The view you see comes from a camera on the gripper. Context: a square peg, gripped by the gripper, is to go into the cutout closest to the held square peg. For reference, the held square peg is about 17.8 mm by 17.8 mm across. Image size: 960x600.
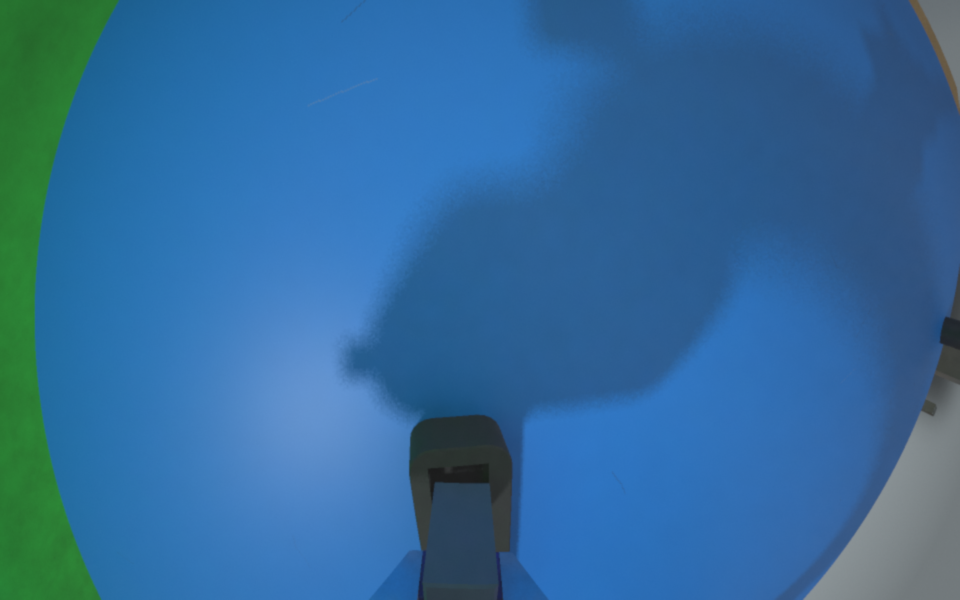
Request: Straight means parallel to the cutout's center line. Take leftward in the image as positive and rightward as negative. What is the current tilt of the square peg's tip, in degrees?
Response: -6°

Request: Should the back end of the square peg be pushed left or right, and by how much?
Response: Right, 6°

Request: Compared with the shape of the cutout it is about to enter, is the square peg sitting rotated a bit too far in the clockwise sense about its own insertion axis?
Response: Yes

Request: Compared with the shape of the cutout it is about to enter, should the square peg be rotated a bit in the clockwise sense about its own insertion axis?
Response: No

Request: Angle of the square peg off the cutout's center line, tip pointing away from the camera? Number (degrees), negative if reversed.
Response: 3

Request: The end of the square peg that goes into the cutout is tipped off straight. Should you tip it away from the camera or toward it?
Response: toward

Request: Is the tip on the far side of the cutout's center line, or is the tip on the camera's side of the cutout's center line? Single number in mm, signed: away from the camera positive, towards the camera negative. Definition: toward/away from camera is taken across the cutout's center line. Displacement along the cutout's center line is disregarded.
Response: 3.2

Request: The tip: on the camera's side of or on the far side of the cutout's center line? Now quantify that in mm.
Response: far side, 3.2 mm
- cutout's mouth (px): (459, 489)
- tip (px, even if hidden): (461, 502)
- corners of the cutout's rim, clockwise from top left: (427, 468), (488, 463), (489, 506), (432, 512)
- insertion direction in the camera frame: [-0.13, -0.21, 0.97]
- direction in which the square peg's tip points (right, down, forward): [-0.02, -0.17, 0.99]
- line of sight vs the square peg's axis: 39°
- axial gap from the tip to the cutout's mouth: 3.5 mm
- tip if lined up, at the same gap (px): (460, 495)
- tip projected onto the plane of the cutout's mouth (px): (460, 495)
